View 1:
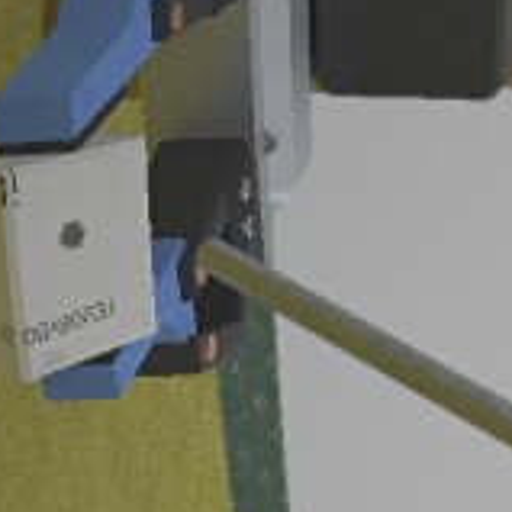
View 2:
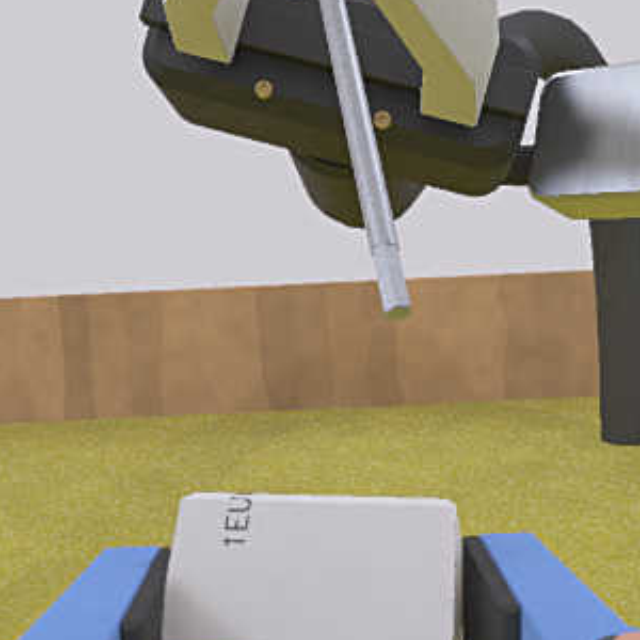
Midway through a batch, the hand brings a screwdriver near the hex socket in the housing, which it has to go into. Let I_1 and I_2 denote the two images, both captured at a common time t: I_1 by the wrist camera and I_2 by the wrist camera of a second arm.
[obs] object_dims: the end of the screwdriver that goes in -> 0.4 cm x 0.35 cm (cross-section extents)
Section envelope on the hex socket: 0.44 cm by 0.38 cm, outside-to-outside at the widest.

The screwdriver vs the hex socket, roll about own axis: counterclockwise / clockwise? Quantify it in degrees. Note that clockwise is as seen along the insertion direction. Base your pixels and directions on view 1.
2 degrees clockwise

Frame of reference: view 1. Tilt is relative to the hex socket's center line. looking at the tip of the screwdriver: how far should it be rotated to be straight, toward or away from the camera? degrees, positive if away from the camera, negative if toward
+8°

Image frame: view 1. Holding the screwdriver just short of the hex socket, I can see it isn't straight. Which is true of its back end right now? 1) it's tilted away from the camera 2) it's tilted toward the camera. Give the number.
1

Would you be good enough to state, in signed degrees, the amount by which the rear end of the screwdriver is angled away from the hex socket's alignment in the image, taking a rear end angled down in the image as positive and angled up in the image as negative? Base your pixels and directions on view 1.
+11°

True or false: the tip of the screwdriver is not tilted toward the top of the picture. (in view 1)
False

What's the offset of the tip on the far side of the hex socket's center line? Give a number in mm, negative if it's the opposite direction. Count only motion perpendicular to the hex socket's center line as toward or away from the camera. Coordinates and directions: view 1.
0

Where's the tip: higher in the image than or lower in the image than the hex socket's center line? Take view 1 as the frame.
Higher
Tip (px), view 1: [206, 252]
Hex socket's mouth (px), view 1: [72, 235]
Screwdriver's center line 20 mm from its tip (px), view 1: [324, 319]
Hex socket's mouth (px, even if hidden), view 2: [369, 533]
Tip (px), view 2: [398, 313]
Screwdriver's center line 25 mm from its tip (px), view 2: [367, 166]
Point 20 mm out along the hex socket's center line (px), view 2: [380, 379]
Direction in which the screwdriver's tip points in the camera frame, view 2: [0.17, 0.87, -0.46]
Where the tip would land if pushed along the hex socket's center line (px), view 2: [383, 532]
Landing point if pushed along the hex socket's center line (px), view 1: [75, 221]

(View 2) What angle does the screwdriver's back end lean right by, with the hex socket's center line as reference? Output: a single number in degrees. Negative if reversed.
-14

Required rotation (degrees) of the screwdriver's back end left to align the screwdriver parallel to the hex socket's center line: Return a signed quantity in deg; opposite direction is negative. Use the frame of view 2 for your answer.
-14

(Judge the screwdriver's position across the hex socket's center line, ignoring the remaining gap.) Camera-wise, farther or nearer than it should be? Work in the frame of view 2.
Nearer
